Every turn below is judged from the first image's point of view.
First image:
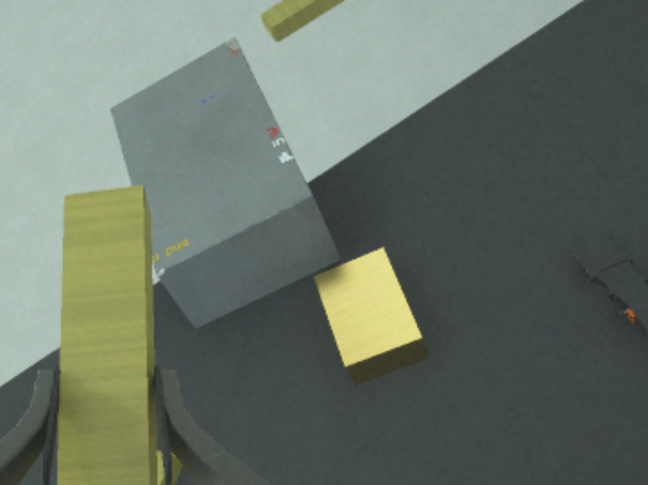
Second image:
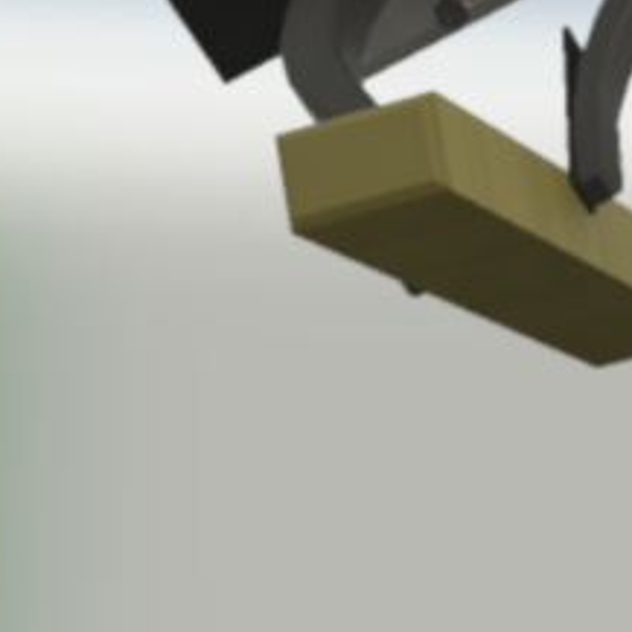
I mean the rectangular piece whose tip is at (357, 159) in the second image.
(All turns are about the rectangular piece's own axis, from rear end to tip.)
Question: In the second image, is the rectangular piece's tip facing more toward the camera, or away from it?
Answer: toward

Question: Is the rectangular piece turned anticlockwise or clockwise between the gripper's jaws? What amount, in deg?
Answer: 12° anticlockwise

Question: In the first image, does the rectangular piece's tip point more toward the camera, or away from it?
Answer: away
